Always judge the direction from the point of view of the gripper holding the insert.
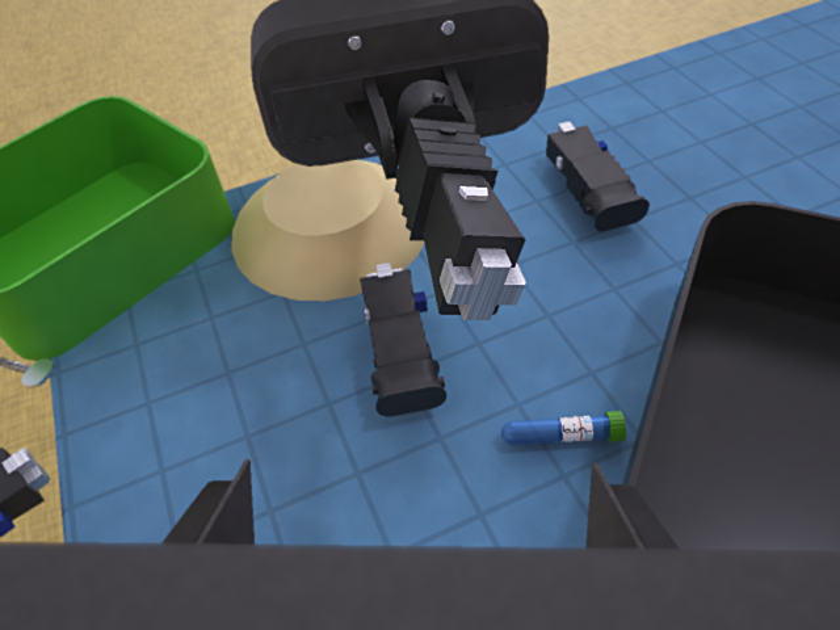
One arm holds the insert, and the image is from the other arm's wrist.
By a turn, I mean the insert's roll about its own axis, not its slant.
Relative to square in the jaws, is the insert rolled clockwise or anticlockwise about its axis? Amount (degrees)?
anticlockwise, 17°
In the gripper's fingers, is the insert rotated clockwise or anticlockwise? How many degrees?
anticlockwise, 17°
